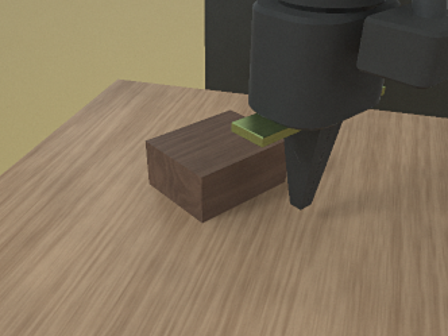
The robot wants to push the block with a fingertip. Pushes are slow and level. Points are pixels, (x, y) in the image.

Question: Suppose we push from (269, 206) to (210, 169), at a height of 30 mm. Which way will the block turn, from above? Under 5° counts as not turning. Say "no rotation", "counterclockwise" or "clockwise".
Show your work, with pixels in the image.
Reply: In the image, it goes mostly left.
The center of mass is at (217, 162). Projected to the push's height, it's at (217, 148).
The push's line passes below the center of mass.
Pushing left, below the center of mass, turns it clockwise.
Answer: clockwise
